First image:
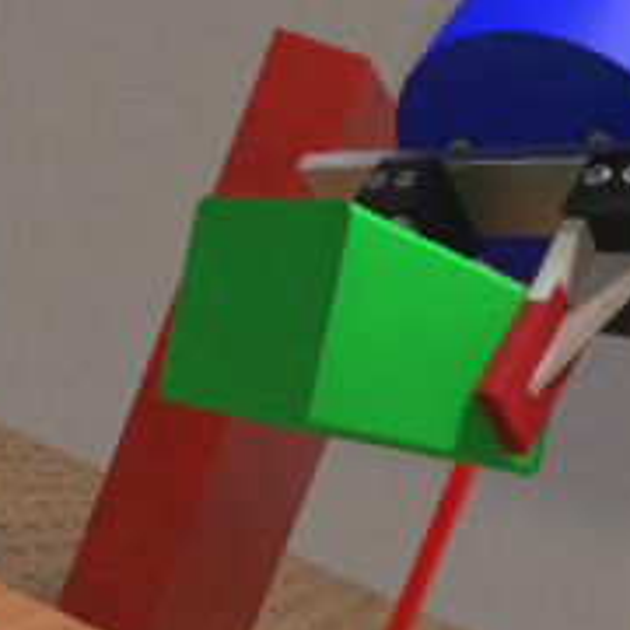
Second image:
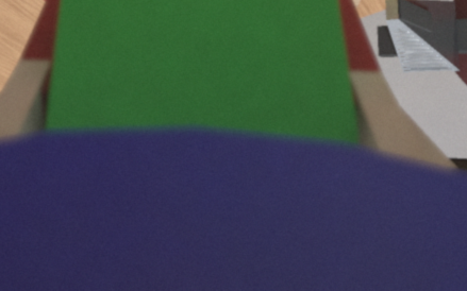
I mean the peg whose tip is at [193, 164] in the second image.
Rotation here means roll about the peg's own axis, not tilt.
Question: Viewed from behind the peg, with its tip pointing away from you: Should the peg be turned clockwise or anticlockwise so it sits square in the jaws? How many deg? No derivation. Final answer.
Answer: clockwise, 2 deg

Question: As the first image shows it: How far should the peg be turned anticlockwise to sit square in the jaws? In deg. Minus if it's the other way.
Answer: 2
